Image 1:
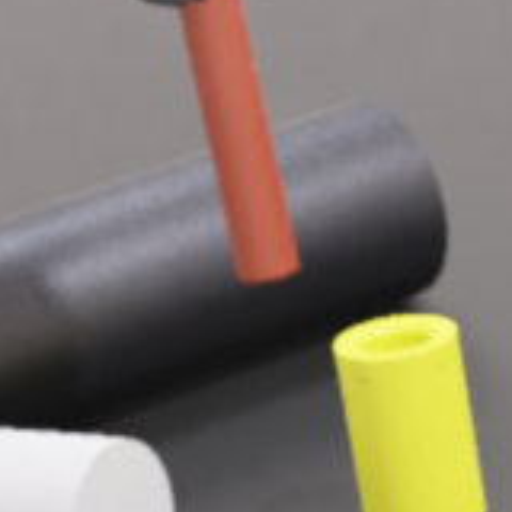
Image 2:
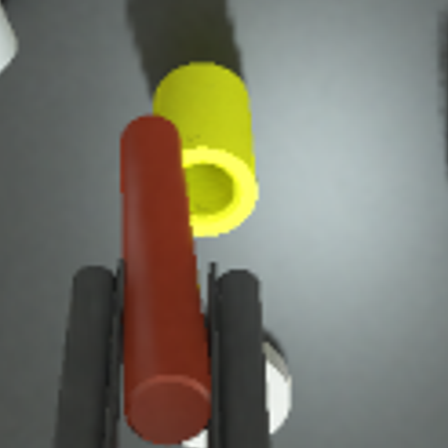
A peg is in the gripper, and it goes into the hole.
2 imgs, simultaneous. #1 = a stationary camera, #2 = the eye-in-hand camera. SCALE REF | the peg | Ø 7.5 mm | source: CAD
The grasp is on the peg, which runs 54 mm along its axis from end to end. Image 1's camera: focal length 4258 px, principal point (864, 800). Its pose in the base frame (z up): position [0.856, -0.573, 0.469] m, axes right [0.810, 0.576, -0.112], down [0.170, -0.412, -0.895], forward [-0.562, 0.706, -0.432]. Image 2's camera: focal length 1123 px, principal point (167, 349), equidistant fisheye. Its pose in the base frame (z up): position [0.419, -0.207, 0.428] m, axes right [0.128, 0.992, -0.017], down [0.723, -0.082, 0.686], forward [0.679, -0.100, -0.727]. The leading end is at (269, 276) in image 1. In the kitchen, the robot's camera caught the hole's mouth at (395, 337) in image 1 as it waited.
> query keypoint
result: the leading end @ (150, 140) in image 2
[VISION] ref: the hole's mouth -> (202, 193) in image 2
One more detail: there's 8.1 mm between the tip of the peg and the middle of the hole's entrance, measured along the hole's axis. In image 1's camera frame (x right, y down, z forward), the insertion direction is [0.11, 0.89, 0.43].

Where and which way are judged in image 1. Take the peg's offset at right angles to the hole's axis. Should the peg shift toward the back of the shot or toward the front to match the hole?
Toward the front
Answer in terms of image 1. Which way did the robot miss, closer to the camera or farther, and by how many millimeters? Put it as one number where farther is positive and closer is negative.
+6.7 mm
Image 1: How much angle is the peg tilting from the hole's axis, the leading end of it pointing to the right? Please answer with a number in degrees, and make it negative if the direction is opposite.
2
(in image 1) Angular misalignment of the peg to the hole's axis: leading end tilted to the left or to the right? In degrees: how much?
Right, 2°
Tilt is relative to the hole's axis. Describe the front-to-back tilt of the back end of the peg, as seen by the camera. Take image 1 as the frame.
Leaning away from the camera
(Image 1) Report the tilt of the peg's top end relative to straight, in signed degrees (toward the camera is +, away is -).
-9°
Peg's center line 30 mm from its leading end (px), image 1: (215, 33)
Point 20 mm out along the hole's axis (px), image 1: (368, 180)
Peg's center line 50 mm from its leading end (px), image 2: (167, 381)
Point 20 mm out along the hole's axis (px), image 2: (204, 287)
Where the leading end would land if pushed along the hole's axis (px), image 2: (152, 107)
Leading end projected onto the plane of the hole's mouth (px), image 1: (281, 338)
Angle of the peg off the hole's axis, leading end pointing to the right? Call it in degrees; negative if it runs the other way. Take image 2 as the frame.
-3
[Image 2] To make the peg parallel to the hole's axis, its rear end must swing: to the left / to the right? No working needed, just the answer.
Left
